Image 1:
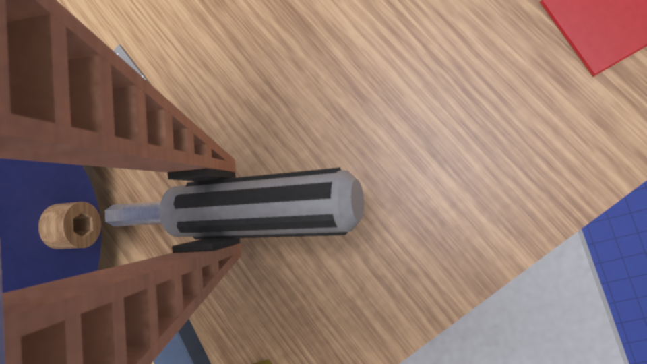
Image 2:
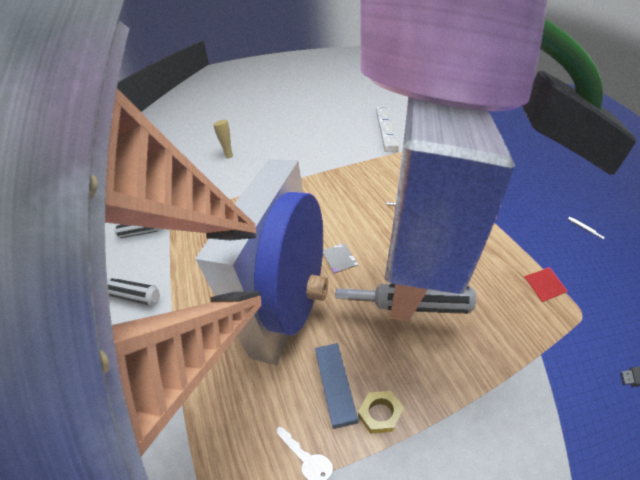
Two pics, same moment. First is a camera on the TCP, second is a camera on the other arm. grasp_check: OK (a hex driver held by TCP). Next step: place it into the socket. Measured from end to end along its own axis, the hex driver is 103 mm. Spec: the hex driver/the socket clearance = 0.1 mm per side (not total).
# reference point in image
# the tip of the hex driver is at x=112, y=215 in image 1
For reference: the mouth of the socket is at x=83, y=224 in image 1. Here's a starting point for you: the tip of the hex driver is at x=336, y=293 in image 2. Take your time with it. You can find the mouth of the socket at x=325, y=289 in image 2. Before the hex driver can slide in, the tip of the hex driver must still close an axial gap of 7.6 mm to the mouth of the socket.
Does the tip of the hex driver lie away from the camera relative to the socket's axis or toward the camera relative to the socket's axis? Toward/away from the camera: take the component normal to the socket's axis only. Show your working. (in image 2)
Image 2: tip at x=336, y=293, socket at x=325, y=289
Image 1: tip at x=112, y=215, socket at x=83, y=224
Let g be the gap along the axis, d the offset away from image 2's camera, and s the offset downward in image 2
s ≈ 2.0 mm
In image 2 it looks 9.1 mm out along the axis: 0.97 g + 0.22 d = 9.1
In image 1 it looks -2.9 mm across the axis (down is positive): -0.62 d + 0.79 s = -2.9
Solving: g = 7.7 mm, d = 7.2 mm
Answer: away
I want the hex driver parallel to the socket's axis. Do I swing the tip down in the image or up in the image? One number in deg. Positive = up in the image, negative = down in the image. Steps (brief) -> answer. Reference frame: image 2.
Tip at x=336, y=293
50 mm back along its center line: x=402, y=297
If it were straight, that would be at x=401, y=302
The difference has a component of 5.3 px up in the image
At about 1.36 px/mm, that's 5.3 / 1.36 = 3.9 mm
Its rear end leans asin(3.9 / 50) = 4° that way, so its tip points down in the image
Answer: +4
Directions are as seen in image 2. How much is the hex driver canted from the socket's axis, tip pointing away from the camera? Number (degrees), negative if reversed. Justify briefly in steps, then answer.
If it were straight, the hex driver would be seen about 79° from end-on
It's seen about 73° from end-on
Its rear end leans 79 - 73 = 6° toward the camera, so its tip points away from the camera
Answer: +6
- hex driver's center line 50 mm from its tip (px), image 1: x=214, y=209
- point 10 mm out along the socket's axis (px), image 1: x=104, y=223
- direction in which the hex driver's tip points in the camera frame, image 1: [-0.92, 0.07, 0.39]
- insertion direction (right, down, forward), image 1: [-0.96, 0.08, 0.26]
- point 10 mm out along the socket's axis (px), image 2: x=338, y=291
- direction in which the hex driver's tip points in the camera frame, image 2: [-0.94, -0.02, 0.35]
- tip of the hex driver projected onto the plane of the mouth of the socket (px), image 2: x=326, y=292
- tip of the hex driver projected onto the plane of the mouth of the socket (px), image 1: x=96, y=216
